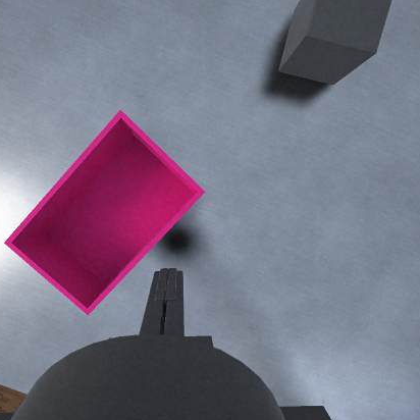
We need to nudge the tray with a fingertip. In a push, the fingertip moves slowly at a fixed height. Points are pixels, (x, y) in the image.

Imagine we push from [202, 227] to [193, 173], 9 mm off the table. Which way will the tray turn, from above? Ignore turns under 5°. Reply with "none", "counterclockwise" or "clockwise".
counterclockwise
